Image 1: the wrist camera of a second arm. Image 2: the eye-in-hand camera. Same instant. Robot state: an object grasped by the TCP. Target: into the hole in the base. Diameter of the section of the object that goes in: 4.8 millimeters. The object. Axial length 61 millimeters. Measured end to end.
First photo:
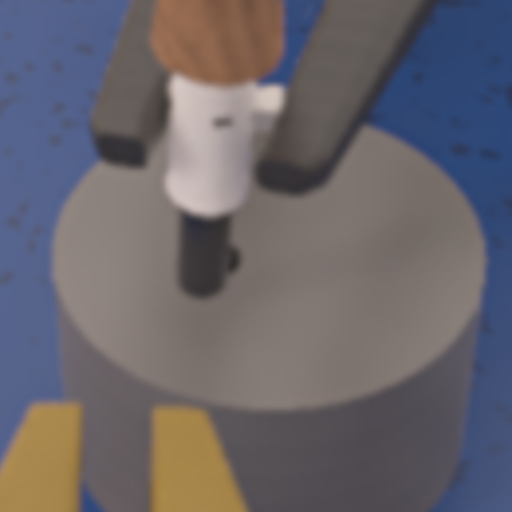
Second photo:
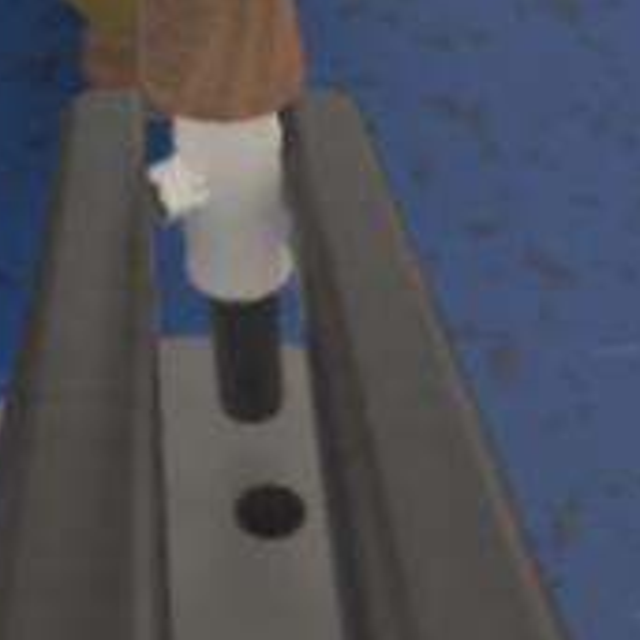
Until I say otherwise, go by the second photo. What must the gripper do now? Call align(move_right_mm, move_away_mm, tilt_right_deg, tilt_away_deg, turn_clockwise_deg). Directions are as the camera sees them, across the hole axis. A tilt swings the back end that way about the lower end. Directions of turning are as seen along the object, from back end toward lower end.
align(1.0, -6.5, 3, 0, 0)
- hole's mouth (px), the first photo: (215, 259)
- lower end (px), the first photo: (201, 281)
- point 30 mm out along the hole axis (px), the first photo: (215, 5)
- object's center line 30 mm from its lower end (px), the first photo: (218, 22)
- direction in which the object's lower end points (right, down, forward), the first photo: [-0.03, 0.74, 0.67]
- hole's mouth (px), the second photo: (269, 511)
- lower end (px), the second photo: (252, 402)
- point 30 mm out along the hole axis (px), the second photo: (261, 150)
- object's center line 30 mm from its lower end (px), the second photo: (218, 46)
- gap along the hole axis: 3 mm
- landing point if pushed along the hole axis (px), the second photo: (253, 440)
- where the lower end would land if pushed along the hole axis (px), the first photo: (201, 308)
